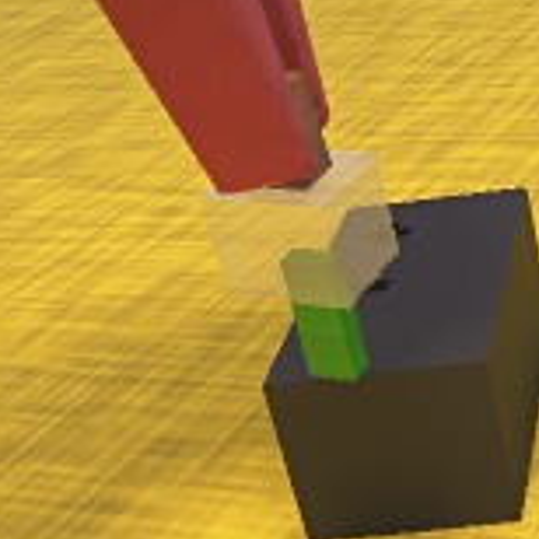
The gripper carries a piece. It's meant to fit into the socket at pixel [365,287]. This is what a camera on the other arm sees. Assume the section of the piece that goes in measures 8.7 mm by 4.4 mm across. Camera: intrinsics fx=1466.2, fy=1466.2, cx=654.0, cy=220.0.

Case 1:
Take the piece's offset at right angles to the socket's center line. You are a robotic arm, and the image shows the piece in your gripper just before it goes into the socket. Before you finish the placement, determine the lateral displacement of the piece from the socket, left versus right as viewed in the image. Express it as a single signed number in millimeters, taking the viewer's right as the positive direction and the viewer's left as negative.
-8.0 mm
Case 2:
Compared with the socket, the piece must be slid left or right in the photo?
Right
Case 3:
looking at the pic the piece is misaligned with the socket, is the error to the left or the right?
to the left
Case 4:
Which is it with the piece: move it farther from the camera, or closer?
Move it farther from the camera, 30.1 mm.
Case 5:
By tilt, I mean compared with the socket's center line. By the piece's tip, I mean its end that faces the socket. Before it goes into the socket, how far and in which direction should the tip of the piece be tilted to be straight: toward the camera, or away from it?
6° toward the camera
